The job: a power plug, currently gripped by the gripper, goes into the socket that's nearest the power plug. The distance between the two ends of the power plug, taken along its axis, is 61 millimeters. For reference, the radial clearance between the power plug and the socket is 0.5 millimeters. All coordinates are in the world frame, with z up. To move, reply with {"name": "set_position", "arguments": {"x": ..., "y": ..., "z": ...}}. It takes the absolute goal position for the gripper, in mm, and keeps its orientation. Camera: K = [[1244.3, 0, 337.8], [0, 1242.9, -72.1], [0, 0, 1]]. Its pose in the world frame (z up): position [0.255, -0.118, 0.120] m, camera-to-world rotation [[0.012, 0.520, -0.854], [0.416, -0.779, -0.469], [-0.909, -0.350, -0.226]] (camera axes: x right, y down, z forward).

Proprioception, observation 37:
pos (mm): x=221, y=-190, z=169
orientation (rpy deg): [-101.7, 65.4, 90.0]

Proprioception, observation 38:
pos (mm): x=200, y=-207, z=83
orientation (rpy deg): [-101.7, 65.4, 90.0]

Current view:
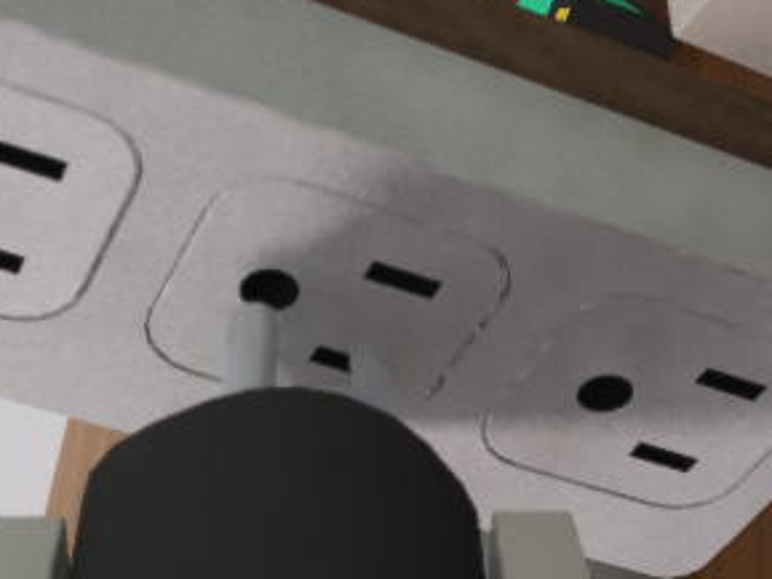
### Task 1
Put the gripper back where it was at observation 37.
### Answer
{"name": "set_position", "arguments": {"x": 221, "y": -190, "z": 169}}
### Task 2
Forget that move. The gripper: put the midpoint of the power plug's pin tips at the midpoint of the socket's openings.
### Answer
{"name": "set_position", "arguments": {"x": 196, "y": -204, "z": 80}}
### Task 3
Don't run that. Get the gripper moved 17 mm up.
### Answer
{"name": "set_position", "arguments": {"x": 200, "y": -207, "z": 100}}
